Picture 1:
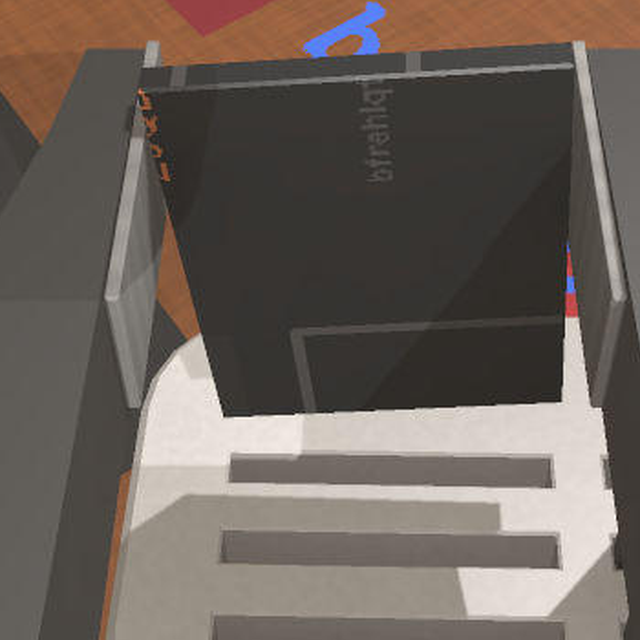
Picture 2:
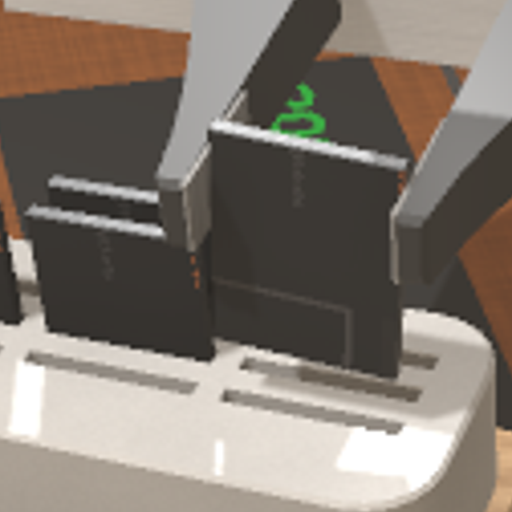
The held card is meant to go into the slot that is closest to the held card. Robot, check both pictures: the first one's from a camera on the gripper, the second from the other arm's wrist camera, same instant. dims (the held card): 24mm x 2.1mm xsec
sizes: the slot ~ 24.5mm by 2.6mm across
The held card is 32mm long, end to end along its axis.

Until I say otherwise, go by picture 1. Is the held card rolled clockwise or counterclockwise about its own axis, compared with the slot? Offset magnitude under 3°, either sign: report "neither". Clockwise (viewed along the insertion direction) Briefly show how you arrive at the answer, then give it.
Across its leading end, its midline runs from (225, 407) to (560, 391)
Matched to the slot, that would run from (225, 404) to (560, 394)
So it's rolled about 1° counterclockwise
Answer: neither
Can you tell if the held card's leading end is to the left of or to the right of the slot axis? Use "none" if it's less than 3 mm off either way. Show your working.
Leading end at (391, 399), slot at (390, 468)
Gap along the axis ≈ 9.1 mm
Pushed straight in, it lands at (390, 468)
Its miss has a component of 0.0 px left
Scale that way ≈ 13.15 px/mm
Offset = 0.0 / 13.15 = 0.0 mm
Answer: none
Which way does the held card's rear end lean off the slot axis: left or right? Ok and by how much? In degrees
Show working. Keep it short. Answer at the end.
Leading end at (391, 399)
30 mm back along its center line: (356, 91)
If it were straight, that would be at (398, 89)
The difference has a component of 42.1 px left
At about 17.85 px/mm, that's 42.1 / 17.85 = 2.4 mm
Its rear end leans asin(2.4 / 30) = 5° that way, so its leading end points right
Answer: left, 5°
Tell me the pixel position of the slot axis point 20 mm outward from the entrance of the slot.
(393, 303)
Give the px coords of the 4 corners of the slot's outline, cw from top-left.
(230, 451), (550, 456), (552, 486), (227, 480)
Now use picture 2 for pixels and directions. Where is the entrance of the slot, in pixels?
(311, 410)
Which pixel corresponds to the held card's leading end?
(306, 355)
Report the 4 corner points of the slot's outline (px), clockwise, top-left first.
(226, 387), (405, 421), (398, 434), (219, 399)
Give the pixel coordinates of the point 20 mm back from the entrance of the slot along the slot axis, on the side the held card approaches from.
(300, 286)
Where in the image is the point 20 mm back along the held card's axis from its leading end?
(307, 227)
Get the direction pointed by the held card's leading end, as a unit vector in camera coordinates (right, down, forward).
[0.03, 0.68, 0.73]
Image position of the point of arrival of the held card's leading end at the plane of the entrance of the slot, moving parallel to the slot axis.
(311, 410)
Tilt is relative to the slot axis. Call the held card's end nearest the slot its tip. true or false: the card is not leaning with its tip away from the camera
false
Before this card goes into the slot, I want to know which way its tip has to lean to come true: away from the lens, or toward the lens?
Toward the lens
